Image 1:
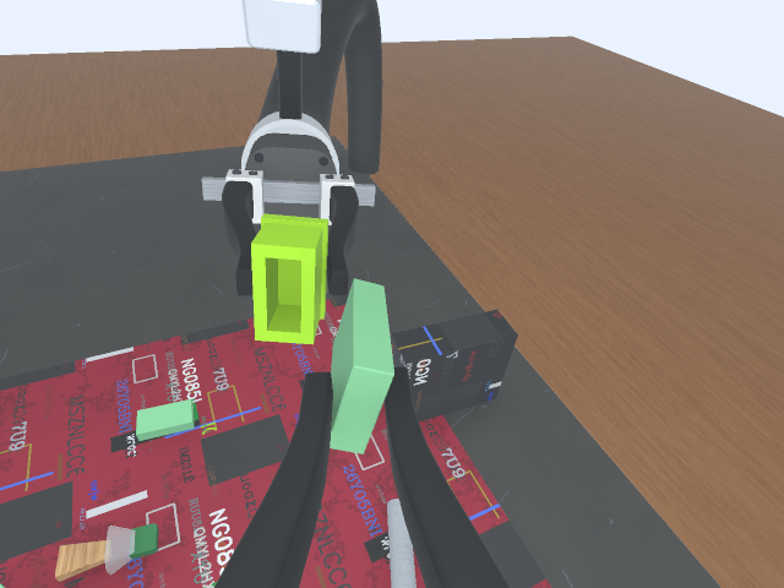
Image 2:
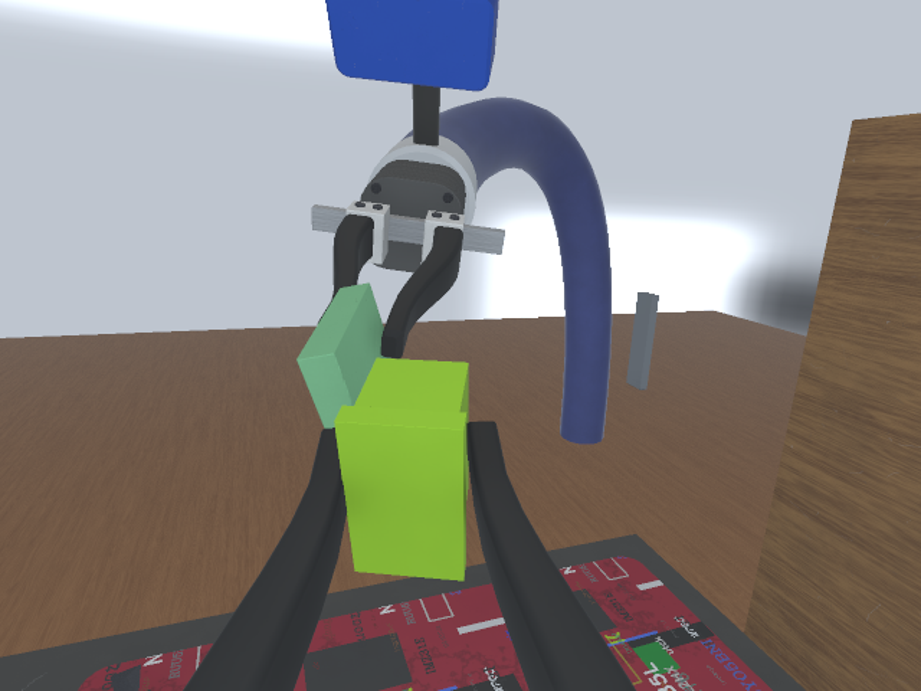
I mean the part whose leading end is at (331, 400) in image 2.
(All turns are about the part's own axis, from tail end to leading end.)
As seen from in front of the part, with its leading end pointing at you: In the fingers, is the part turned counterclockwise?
yes
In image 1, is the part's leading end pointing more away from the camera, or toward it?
away
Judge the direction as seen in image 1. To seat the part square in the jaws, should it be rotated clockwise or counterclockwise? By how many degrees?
counterclockwise, 19°
